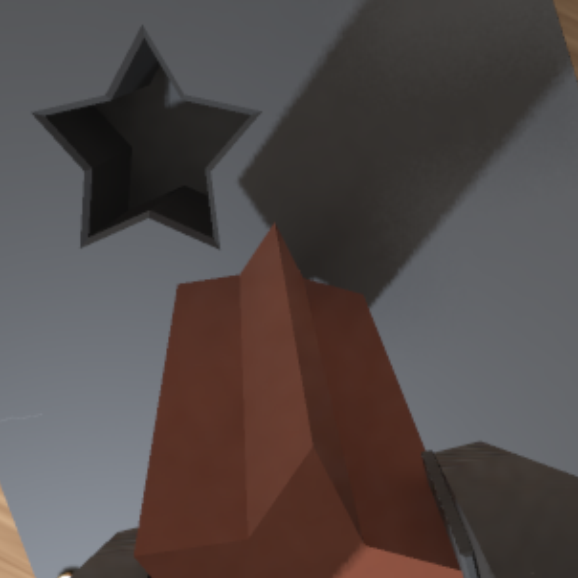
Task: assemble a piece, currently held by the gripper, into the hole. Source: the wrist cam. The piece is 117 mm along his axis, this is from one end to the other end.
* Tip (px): (268, 318)
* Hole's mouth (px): (146, 150)
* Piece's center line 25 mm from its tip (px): (272, 357)
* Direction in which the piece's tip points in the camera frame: [0.00, -0.23, 0.97]
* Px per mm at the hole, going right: 6.4

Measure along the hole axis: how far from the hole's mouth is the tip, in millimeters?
Can't tell exactly when looking along the axis: roughly 0 to 25 mm. A side view would settle it.
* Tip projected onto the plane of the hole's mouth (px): (284, 296)
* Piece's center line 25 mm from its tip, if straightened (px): (240, 359)

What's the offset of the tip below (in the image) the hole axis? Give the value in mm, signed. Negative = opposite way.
22.0

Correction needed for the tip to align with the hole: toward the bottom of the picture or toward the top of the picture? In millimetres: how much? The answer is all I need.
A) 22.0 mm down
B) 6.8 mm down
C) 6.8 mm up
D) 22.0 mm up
D

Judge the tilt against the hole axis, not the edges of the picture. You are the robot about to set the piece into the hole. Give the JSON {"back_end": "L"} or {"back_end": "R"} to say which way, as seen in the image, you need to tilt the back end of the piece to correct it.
{"back_end": "L"}

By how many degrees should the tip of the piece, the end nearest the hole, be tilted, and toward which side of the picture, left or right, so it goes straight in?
10° to the right

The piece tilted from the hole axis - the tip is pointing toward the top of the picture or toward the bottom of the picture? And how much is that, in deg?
Down, 1°

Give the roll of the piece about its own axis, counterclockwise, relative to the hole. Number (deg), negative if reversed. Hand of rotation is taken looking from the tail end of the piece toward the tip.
-4
